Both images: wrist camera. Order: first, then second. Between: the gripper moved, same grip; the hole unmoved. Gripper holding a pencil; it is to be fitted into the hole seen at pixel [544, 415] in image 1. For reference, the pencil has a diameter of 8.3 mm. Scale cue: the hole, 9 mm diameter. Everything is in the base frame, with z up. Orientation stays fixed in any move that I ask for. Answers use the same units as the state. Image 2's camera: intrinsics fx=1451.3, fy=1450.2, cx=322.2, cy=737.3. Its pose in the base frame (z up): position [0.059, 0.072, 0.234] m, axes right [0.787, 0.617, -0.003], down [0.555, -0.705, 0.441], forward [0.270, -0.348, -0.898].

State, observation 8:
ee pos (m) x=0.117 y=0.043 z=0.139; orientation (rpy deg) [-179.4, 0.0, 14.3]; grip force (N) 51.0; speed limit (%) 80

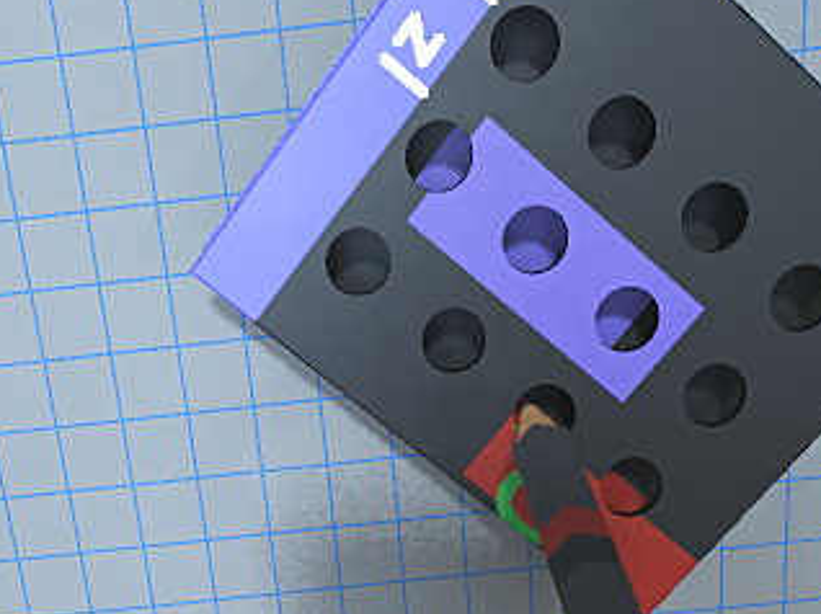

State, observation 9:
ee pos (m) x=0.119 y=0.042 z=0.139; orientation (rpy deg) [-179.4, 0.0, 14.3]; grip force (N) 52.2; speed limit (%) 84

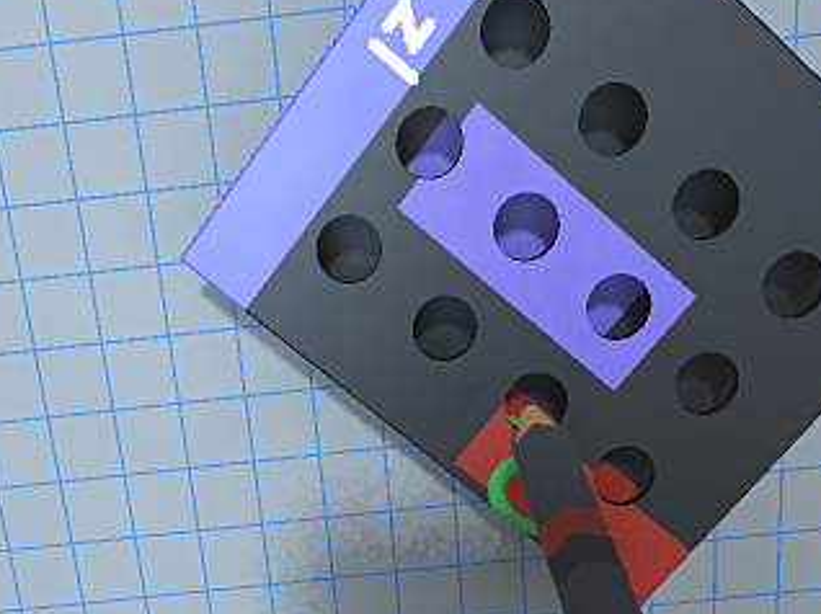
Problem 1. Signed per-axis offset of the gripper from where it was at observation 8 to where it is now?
x=0.002 y=-0.001 z=0.000

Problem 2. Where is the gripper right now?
x=0.119 y=0.042 z=0.139

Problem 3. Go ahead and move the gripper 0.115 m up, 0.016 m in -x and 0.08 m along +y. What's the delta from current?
x=-0.016 y=0.080 z=0.115
